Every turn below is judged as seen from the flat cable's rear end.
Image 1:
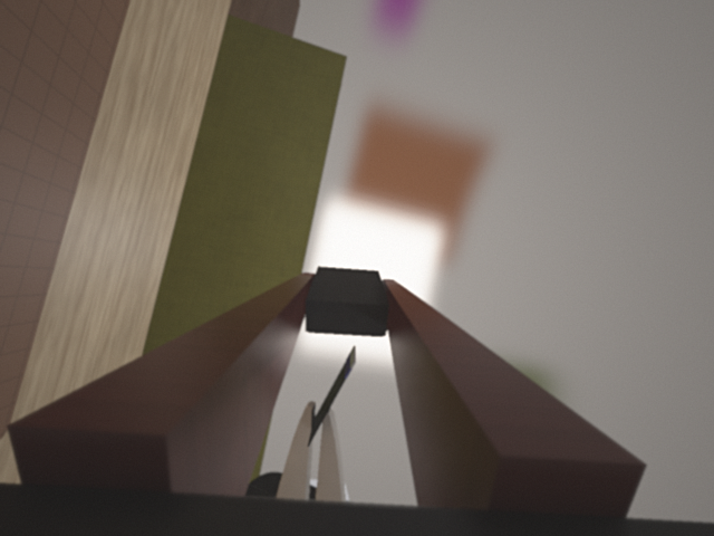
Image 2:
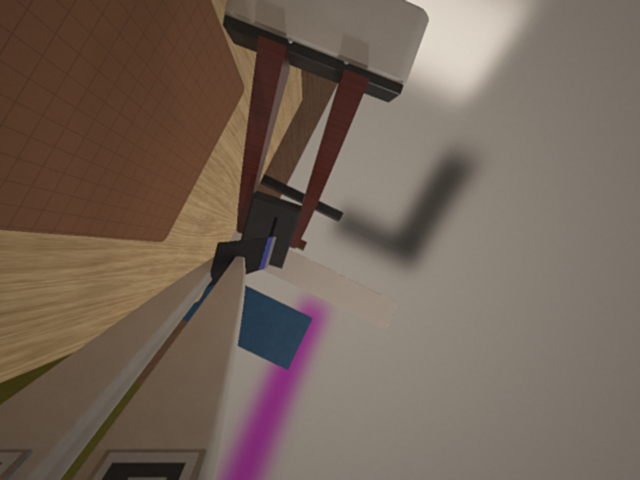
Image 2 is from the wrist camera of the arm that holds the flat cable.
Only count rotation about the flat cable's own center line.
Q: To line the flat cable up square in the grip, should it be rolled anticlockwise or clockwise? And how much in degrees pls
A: anticlockwise, 18.0°
